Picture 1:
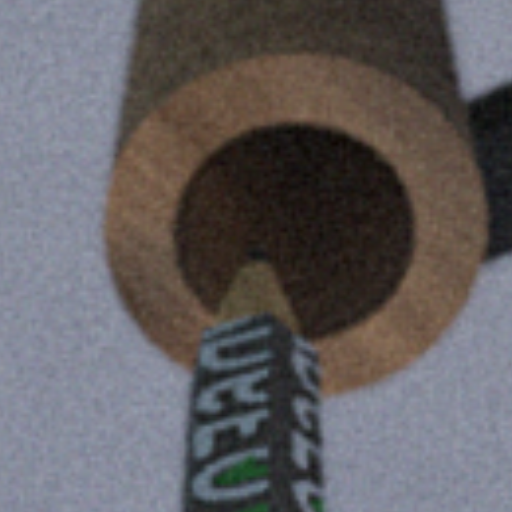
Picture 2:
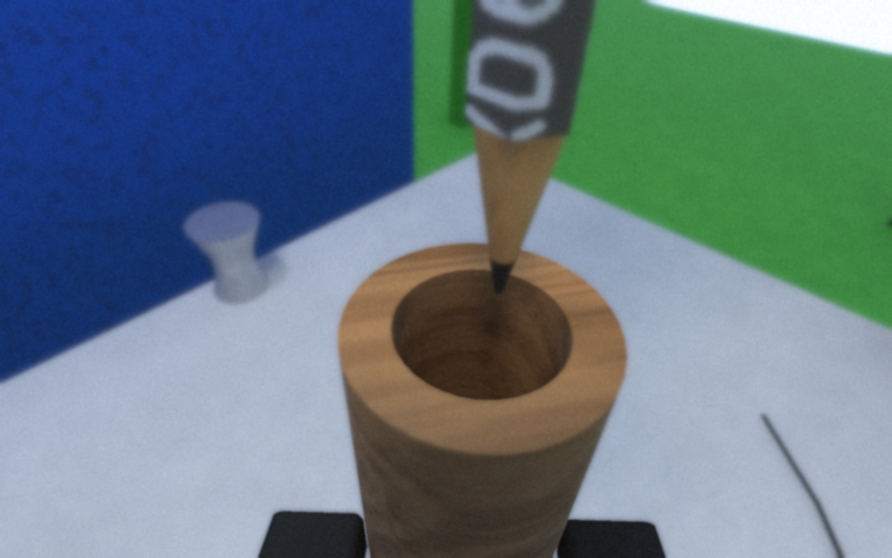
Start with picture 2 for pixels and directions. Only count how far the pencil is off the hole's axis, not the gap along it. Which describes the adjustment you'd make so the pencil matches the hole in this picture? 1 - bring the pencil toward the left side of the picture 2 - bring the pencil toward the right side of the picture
1
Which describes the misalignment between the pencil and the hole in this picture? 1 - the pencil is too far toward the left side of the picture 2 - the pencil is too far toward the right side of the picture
2
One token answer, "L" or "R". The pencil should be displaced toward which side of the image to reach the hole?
L
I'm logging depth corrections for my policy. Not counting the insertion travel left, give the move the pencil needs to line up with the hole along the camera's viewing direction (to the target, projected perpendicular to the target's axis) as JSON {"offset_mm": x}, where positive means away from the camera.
{"offset_mm": -2}
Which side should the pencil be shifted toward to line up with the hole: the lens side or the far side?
the lens side
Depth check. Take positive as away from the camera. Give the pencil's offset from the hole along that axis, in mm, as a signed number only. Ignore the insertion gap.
+2
